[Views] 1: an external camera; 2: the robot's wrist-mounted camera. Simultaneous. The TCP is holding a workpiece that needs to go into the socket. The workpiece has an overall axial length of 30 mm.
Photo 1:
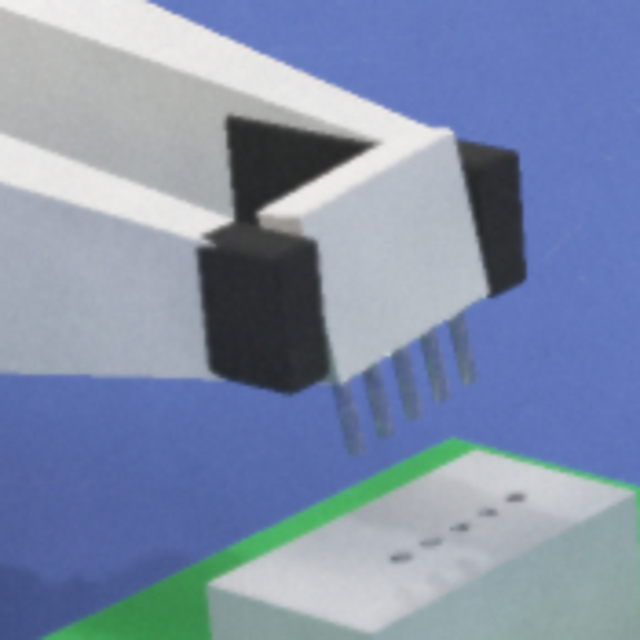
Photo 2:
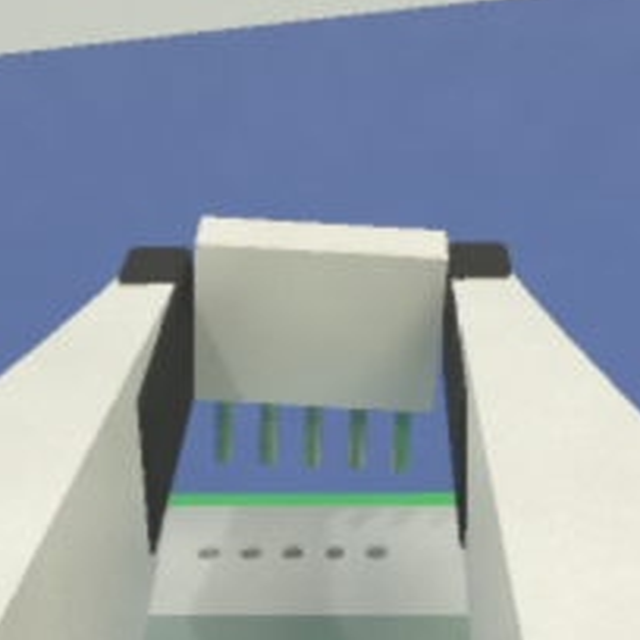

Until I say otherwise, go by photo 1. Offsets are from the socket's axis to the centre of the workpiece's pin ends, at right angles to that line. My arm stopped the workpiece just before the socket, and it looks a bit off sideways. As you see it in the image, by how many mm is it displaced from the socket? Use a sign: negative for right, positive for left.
+4.2 mm

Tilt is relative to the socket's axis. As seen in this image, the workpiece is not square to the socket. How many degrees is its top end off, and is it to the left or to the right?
8 degrees, to the left

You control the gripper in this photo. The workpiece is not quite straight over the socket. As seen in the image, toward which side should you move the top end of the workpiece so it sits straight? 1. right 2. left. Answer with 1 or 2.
1

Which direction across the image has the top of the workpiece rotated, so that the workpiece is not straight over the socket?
Left
